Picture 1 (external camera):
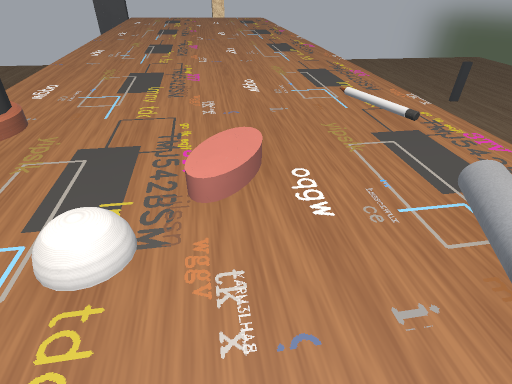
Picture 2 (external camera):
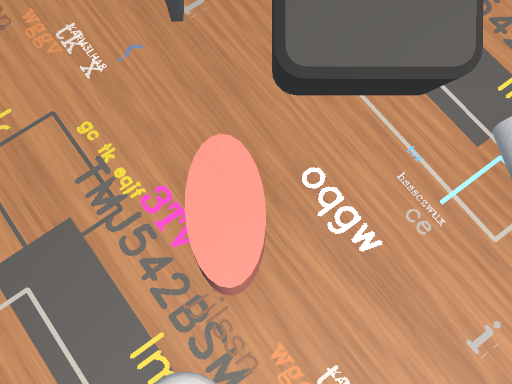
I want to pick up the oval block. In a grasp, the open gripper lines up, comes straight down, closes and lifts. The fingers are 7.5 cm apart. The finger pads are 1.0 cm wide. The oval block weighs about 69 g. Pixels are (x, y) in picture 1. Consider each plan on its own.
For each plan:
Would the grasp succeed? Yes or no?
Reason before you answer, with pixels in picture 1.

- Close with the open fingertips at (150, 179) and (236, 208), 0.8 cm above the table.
Way in: clear.
The fingers overlap it by 1.3 cm from their tips.
They only catch its edge, so the first finger pushes it aside.
Answer: No

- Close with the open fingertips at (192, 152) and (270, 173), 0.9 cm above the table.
Way in: clear.
The fingers overlap it by 1.2 cm from their tips.
Width at the pads: 4.7 cm
Once gripped, the pads press on it head-on.
Weight: about 69 g
Center of mass: (227, 160), 0.1 cm horizontally from the middle of where it's gripped
The pads can hold that.
Answer: Yes

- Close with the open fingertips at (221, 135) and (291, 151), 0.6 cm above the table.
Way in: clear.
The fingers overlap it by 1.5 cm from their tips.
They meet a corner or a slope.
That's too steep for friction to hold.
Answer: No
